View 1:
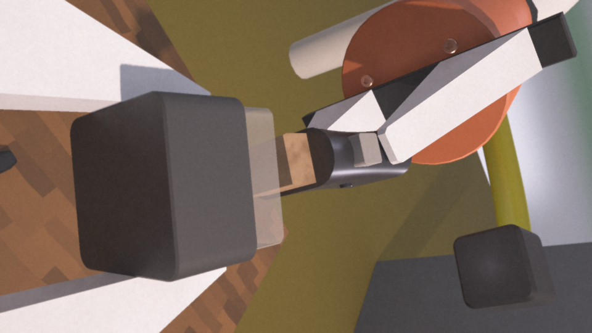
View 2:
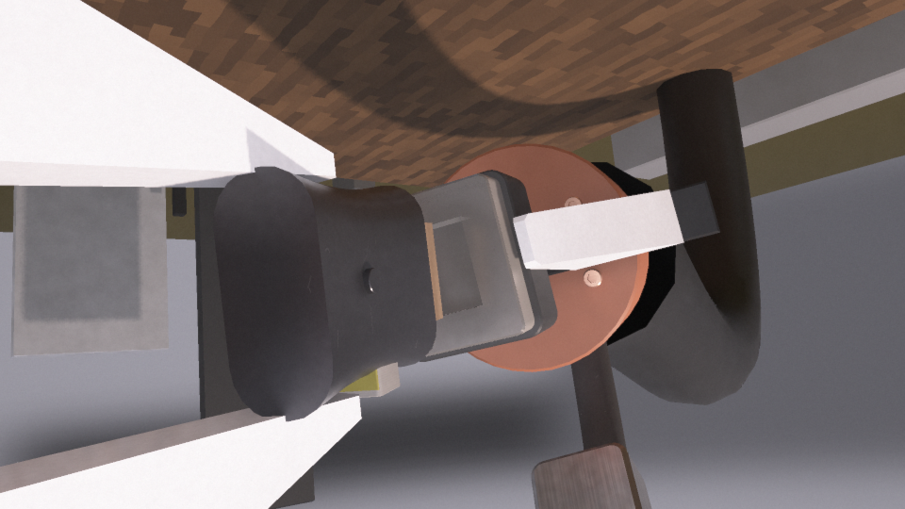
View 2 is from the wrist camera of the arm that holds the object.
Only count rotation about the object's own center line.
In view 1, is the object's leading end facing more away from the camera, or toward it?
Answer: Toward
